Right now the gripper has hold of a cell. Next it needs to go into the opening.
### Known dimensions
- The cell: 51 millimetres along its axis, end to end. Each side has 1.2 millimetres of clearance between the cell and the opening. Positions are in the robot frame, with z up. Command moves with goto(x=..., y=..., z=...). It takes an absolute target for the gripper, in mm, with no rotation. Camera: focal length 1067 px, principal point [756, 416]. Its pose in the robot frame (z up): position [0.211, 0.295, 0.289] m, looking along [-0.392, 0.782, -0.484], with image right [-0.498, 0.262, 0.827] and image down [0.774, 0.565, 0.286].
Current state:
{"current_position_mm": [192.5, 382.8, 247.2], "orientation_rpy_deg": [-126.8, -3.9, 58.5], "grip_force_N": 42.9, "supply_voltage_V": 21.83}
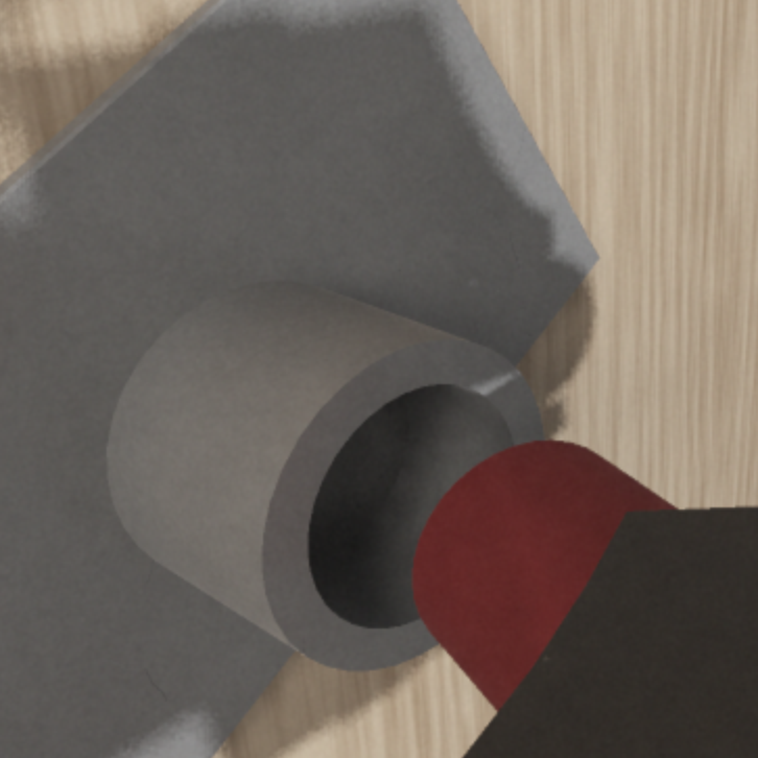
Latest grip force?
42.9 N
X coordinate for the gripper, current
192.5
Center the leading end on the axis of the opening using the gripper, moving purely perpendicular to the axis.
goto(x=194.3, y=378.4, z=247.2)
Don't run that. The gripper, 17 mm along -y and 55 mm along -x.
goto(x=137.5, y=365.8, z=247.2)
